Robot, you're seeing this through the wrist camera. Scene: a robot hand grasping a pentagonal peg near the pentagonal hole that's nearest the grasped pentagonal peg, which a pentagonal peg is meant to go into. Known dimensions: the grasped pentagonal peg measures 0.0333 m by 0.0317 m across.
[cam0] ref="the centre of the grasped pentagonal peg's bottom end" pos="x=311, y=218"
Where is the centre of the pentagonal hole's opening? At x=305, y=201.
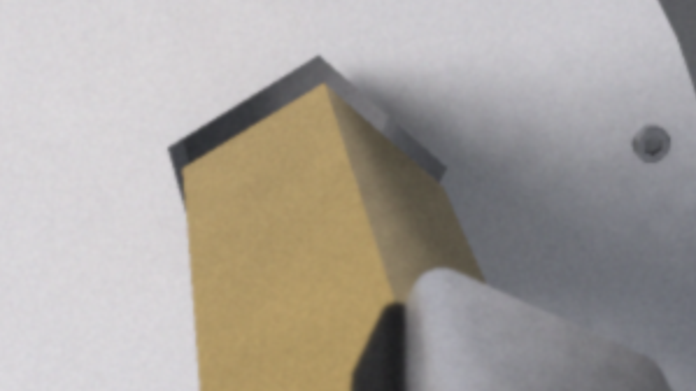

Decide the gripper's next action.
It's lined up and straight, so push it straight in.

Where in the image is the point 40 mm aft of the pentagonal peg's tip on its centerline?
x=343, y=351

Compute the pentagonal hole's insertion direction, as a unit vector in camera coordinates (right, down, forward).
[-0.14, -0.54, 0.83]

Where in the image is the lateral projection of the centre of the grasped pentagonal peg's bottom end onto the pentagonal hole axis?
x=310, y=221

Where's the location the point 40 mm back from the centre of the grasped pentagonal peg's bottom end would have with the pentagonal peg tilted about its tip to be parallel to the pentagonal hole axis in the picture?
x=345, y=351

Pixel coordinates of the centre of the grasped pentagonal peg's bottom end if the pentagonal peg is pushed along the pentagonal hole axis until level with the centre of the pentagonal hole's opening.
x=306, y=199
